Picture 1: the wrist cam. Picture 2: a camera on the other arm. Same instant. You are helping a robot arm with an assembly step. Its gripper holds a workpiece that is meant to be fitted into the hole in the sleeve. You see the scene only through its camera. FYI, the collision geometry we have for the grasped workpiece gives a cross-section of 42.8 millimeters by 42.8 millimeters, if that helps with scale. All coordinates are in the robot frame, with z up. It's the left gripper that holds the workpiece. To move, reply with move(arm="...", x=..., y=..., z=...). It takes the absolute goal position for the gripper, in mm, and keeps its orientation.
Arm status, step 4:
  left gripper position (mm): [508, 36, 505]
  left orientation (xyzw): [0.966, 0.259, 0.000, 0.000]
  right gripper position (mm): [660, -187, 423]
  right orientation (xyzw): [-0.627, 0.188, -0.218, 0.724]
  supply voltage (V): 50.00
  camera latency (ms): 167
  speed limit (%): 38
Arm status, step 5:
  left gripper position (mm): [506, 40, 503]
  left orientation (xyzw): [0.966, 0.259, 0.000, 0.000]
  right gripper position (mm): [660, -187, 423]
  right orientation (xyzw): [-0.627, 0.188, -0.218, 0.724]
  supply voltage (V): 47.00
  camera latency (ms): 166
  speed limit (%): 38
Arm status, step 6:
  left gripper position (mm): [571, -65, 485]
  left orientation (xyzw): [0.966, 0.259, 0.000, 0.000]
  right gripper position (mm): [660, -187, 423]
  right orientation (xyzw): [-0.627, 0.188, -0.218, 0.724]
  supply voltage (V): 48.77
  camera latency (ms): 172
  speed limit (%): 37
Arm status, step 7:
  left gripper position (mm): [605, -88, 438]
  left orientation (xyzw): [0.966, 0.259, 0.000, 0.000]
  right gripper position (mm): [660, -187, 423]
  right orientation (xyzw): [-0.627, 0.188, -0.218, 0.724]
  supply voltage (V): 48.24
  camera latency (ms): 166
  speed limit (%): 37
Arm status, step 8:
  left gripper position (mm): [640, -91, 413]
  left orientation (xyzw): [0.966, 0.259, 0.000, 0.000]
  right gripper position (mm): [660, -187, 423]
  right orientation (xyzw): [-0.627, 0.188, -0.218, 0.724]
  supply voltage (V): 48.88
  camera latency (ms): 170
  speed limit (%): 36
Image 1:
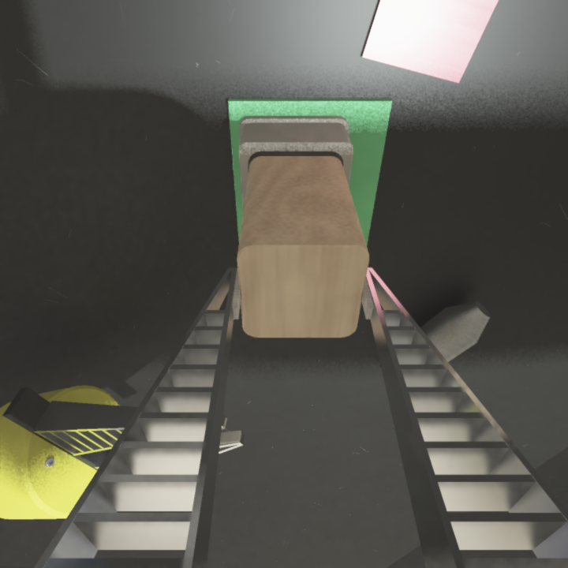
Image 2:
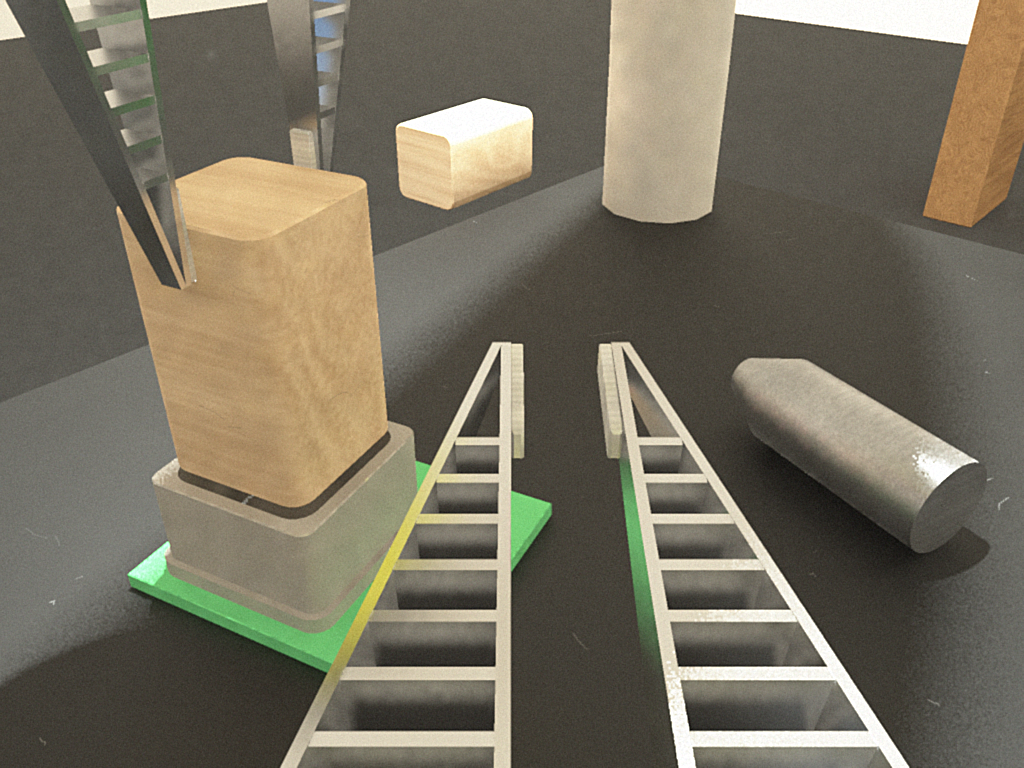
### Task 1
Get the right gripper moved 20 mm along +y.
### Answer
move(arm="right", x=660, y=-167, z=423)
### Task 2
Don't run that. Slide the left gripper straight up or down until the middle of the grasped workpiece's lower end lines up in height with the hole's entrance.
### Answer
move(arm="left", x=640, y=-91, z=410)
